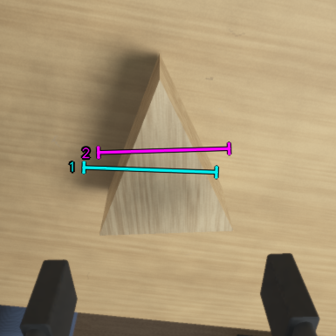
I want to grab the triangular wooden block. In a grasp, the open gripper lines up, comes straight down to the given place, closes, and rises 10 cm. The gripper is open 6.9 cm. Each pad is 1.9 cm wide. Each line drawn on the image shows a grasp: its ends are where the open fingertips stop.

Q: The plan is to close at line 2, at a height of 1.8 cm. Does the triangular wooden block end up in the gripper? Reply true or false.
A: true
